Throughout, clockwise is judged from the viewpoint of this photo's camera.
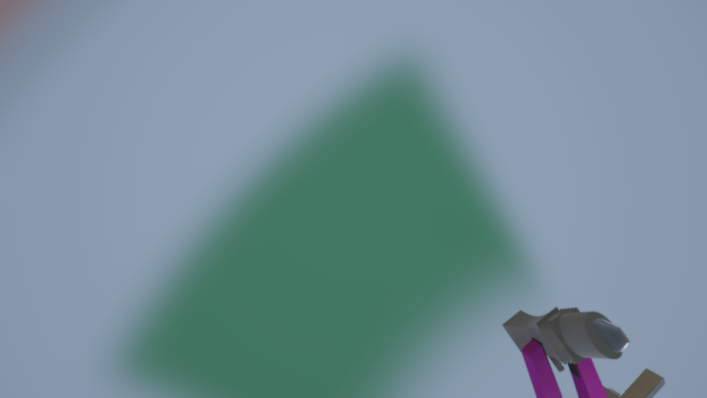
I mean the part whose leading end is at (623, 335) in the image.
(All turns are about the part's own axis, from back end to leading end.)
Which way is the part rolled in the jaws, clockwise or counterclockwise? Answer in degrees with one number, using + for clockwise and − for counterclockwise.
4
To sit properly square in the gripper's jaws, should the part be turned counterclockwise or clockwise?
counterclockwise
